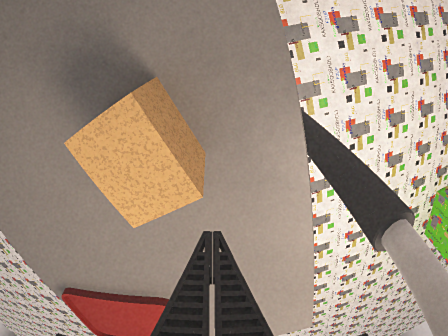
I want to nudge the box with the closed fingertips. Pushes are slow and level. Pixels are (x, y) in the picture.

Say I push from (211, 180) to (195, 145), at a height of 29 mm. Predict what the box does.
It slides, and turns counterclockwise by about 20° (seen from above).
